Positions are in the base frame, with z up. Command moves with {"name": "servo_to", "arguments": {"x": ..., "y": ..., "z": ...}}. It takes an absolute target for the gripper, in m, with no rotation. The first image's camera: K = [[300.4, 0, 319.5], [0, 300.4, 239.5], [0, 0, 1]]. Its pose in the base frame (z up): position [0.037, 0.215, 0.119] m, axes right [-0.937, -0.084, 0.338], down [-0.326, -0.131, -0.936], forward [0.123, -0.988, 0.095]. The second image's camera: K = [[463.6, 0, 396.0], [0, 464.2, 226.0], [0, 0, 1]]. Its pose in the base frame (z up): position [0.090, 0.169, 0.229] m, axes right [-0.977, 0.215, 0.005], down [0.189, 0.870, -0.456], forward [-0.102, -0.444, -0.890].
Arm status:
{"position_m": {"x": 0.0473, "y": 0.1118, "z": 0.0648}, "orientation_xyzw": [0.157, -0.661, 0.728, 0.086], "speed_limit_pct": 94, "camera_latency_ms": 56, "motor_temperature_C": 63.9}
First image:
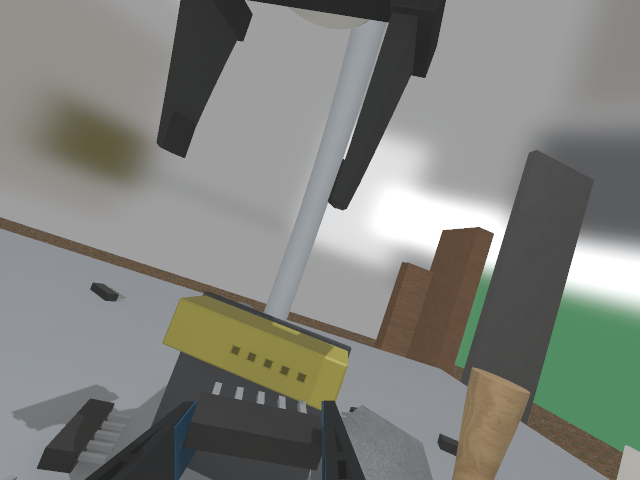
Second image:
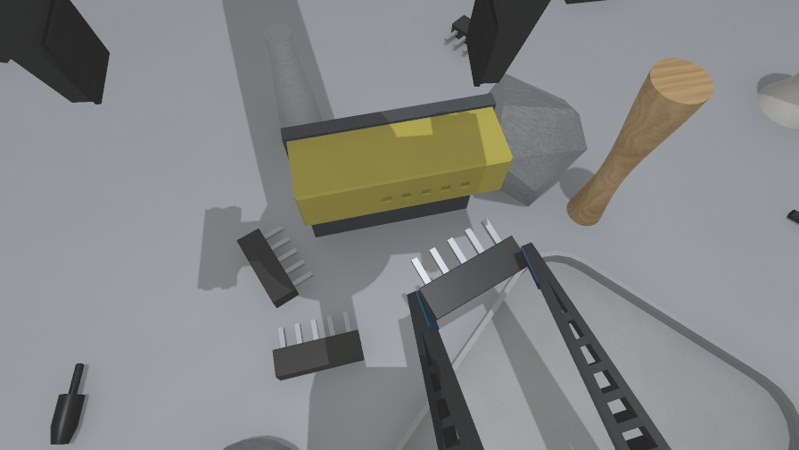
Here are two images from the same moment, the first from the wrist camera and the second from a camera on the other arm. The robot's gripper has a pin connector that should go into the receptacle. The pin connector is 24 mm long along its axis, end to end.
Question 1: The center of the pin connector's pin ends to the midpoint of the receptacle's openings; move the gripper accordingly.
{"name": "servo_to", "arguments": {"x": 0.0517, "y": 0.0918, "z": 0.0691}}

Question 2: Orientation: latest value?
[0.157, -0.661, 0.728, 0.086]
